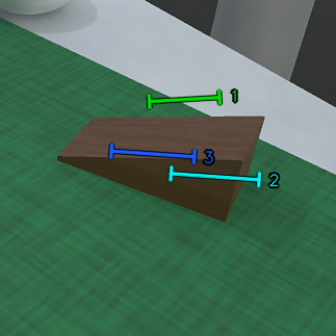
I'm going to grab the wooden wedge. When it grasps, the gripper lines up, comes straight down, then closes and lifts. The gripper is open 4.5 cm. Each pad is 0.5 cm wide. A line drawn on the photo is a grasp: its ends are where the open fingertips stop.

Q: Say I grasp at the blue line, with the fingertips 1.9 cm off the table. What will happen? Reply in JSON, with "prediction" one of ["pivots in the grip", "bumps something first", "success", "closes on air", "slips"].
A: {"prediction": "bumps something first"}
